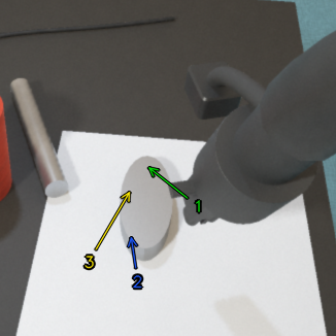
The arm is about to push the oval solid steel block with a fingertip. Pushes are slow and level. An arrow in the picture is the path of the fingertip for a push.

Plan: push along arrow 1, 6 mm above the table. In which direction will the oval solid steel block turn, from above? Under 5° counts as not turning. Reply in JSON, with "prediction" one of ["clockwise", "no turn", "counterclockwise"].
{"prediction": "counterclockwise"}
